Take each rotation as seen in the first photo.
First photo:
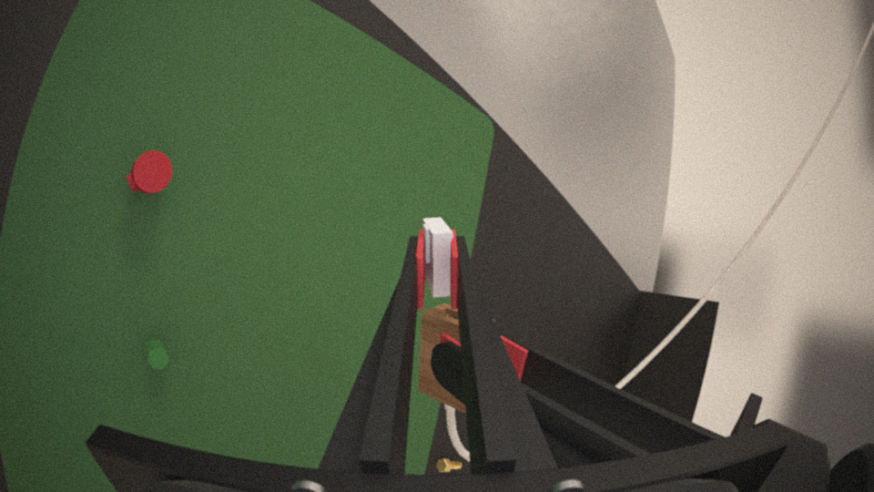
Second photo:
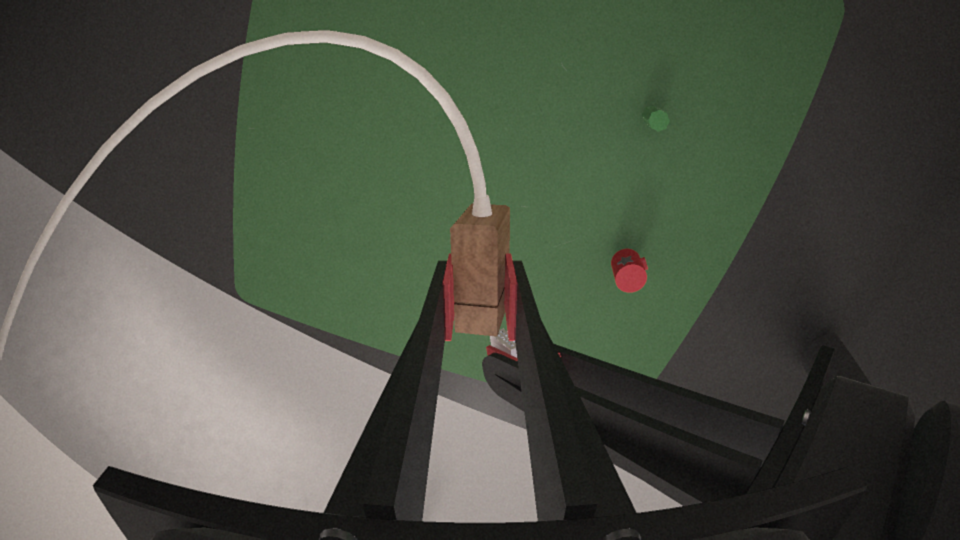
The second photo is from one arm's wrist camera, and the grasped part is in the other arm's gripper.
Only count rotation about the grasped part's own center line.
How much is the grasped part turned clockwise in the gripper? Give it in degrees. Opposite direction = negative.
-12
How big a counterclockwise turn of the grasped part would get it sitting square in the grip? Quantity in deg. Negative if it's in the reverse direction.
-12
